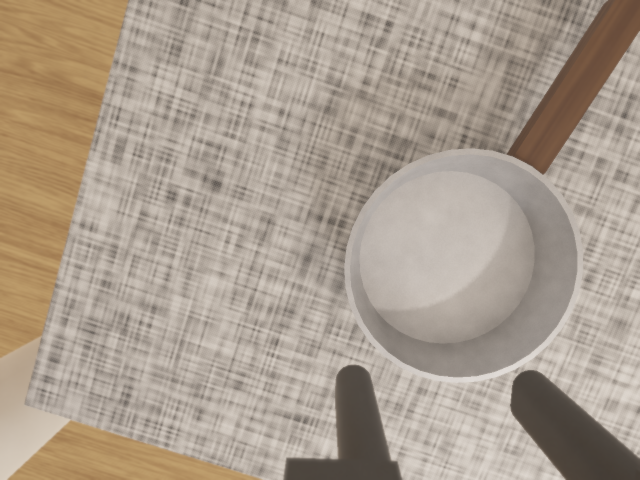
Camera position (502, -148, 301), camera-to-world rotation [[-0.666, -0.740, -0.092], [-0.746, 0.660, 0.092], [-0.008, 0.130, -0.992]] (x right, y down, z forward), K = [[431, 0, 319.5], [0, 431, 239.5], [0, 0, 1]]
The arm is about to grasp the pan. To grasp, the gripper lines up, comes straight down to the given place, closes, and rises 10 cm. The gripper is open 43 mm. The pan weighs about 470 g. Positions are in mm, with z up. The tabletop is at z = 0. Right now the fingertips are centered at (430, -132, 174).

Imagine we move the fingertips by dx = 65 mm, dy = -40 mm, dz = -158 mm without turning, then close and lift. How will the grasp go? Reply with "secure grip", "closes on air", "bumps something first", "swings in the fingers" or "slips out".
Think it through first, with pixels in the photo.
Open fingertips: (326, 165) and (392, 167)
Their height above the table: 16 mm
Way in: a finger hits the pan at (408, 164).
Answer: bumps something first
